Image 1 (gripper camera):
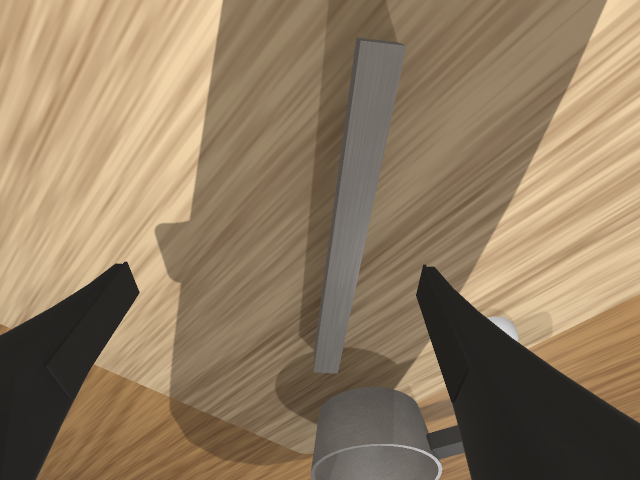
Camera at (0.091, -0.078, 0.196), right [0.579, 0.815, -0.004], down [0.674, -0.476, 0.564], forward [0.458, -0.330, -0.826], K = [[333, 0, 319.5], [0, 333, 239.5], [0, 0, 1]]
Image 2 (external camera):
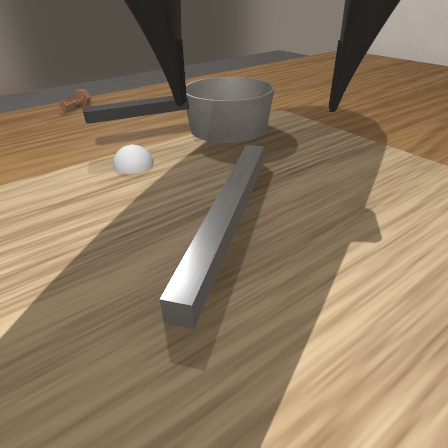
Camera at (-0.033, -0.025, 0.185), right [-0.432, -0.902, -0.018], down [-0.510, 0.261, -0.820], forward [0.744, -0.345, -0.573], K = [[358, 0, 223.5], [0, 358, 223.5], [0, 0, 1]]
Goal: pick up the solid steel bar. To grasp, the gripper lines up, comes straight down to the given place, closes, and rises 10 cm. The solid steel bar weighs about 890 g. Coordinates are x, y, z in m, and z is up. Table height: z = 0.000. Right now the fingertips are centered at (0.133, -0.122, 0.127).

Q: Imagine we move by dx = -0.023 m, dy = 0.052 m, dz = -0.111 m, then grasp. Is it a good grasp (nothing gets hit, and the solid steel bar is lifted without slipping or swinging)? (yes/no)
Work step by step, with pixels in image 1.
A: Open fingertips: (275, 38) and (442, 40)
Their height above the table: 0.016 m
Way in: clear.
The fingers overlap it by 0.006 m from their tips.
Width at the pads: 0.020 m
Once gripped, the pads press on it head-on.
Weight: about 890 g
Center of mass: (344, 250), 0.123 m horizontally from the middle of where it's gripped
That's more twist than the pads can resist.
Answer: no

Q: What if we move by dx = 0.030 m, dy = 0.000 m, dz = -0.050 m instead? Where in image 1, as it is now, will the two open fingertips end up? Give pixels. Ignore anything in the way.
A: (245, 245) and (422, 247)

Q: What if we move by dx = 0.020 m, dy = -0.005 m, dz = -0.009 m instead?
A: (187, 304) and (425, 306)

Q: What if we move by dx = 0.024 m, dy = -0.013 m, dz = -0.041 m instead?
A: (207, 263) and (391, 265)

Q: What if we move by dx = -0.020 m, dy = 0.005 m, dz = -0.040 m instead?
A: (150, 156) and (378, 159)

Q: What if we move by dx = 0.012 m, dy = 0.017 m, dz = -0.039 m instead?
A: (241, 206) and (450, 209)

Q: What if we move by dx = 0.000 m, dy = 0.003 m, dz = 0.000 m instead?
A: (141, 272) and (429, 275)

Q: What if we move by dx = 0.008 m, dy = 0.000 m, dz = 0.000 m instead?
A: (159, 296) and (432, 298)
